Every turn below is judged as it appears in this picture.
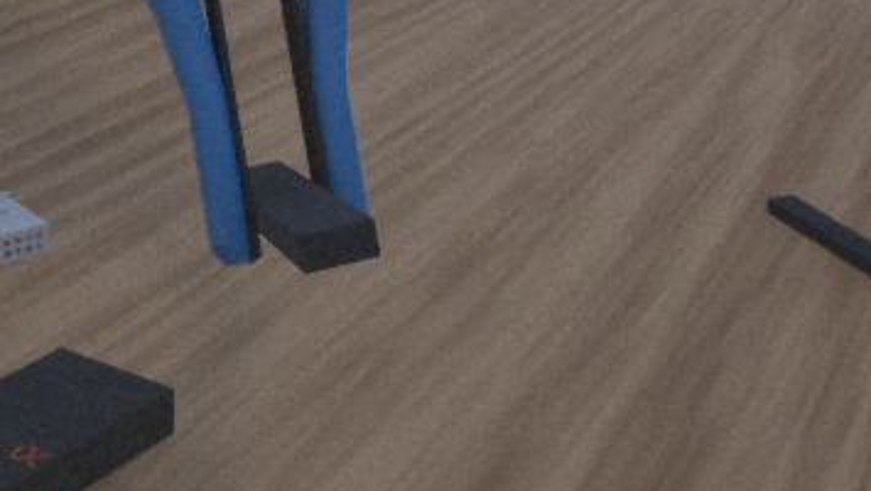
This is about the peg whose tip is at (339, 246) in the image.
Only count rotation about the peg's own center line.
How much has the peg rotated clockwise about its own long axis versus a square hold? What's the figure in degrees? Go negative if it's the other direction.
-4
